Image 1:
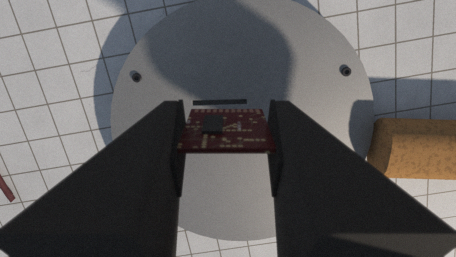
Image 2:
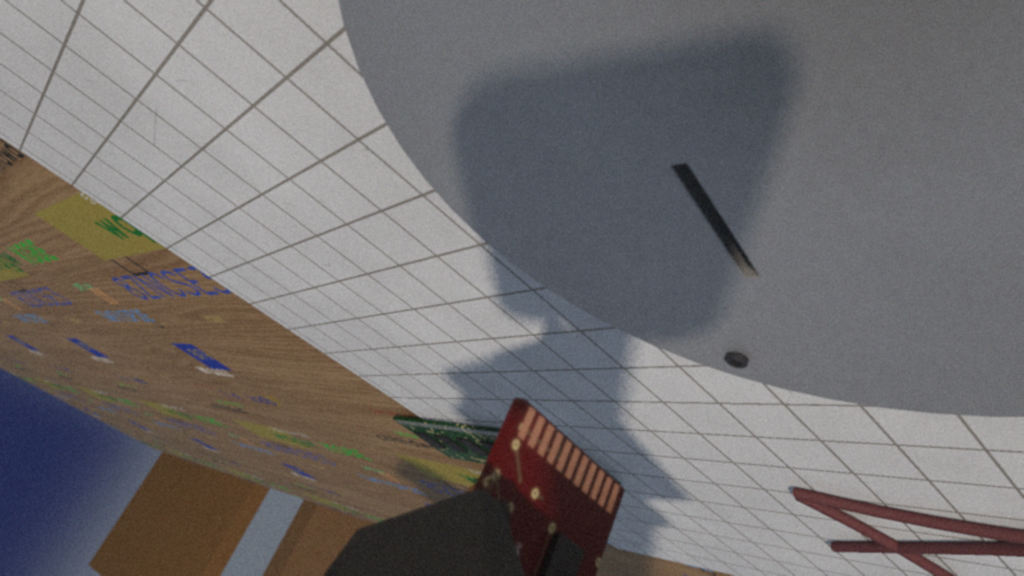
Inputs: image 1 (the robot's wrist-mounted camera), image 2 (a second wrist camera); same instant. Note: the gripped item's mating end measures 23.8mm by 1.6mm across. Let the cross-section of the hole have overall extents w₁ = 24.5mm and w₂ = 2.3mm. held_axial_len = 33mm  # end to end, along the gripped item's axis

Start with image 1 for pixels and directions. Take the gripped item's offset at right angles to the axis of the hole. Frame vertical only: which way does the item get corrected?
Toward the bottom

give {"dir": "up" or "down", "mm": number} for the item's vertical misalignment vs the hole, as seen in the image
{"dir": "up", "mm": 6.9}

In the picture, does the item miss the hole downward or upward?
It misses upward in the picture.

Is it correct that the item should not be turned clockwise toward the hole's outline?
Yes

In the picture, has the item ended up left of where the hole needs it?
No
